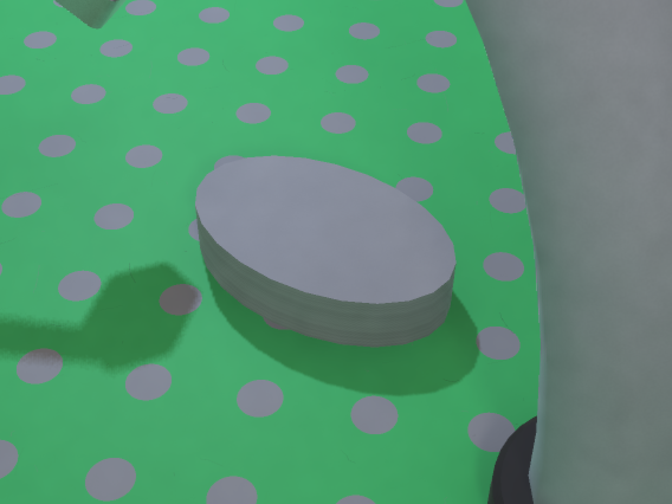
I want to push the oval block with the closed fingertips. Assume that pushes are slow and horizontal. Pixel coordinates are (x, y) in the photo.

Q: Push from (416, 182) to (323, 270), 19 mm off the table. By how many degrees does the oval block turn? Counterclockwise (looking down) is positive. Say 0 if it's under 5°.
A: -30
